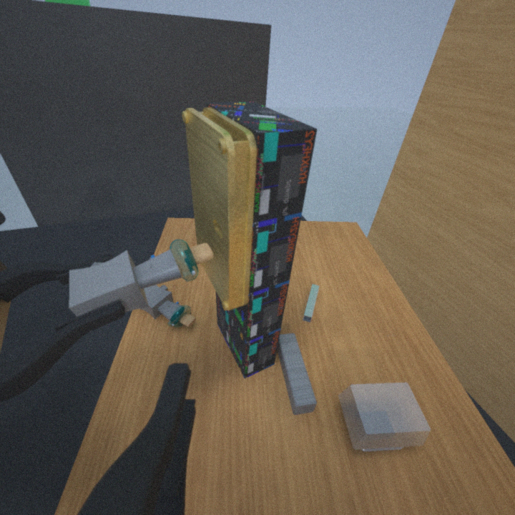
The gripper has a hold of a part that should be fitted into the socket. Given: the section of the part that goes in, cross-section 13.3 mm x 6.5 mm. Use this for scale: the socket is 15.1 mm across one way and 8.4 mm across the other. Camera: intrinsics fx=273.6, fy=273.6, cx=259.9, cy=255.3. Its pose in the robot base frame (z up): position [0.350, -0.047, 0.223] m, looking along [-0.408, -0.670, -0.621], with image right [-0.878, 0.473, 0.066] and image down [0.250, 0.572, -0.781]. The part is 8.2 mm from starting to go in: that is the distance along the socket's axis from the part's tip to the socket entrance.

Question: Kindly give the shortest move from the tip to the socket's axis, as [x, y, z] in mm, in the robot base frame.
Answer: [0.0, -7.4, 9.0]

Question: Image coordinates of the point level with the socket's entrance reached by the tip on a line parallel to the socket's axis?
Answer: (222, 246)

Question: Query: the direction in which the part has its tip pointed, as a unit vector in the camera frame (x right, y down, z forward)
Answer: [0.88, -0.37, 0.31]

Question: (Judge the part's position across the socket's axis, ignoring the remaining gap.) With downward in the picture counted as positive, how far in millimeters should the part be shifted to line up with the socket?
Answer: -11.7 mm

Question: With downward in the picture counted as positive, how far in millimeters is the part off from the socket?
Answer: +11.7 mm

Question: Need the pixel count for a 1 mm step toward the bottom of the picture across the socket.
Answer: 1.6

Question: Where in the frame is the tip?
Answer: (210, 249)

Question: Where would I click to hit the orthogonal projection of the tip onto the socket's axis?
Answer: (205, 231)

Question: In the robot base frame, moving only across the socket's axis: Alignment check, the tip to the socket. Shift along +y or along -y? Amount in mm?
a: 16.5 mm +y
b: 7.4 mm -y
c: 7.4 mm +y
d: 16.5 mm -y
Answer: b

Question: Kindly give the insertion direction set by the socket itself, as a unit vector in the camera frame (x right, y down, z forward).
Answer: [0.88, -0.25, 0.41]

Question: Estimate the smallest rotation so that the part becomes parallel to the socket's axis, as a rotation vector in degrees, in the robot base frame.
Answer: [0, -9, 0]

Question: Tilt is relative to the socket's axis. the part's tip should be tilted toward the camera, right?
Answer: no

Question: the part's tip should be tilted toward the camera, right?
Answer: no

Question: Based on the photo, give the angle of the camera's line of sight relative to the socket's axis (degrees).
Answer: 73°

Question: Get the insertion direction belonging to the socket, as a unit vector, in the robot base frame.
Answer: [-1.00, 0.00, 0.00]

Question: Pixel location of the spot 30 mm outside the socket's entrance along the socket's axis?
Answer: (169, 239)

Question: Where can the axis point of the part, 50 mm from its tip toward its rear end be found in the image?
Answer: (126, 282)

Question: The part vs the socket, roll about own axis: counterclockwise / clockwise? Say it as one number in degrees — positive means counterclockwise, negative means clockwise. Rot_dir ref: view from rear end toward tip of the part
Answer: 1

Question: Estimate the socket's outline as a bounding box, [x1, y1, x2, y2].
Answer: [213, 219, 222, 238]

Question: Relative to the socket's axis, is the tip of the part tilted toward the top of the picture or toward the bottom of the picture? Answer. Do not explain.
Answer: Up

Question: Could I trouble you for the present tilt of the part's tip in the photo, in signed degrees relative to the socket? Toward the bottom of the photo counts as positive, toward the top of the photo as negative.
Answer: -7°
